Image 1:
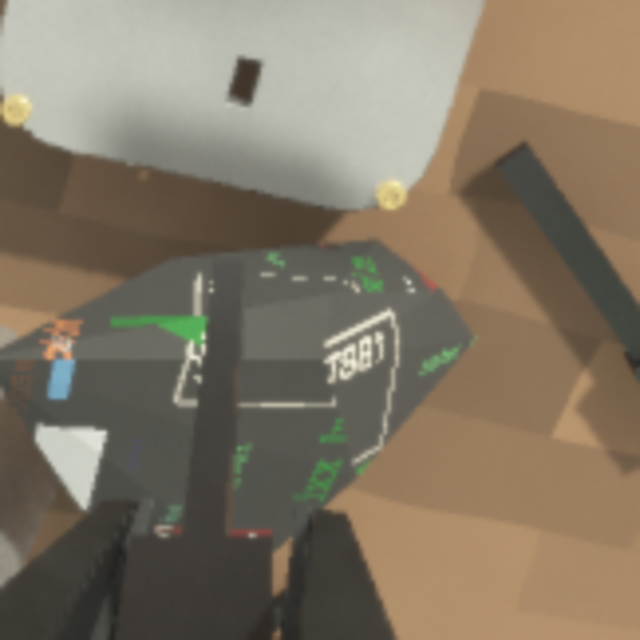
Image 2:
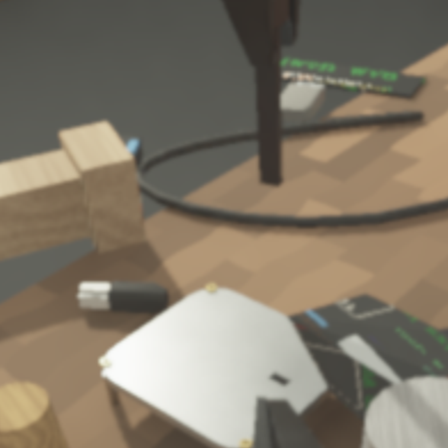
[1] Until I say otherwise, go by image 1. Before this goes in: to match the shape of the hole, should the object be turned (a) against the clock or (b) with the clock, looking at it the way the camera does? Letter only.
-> b
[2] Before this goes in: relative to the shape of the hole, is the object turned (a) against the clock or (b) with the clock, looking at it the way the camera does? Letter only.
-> a
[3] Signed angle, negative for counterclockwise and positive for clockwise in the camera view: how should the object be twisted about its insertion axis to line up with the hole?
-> 14°
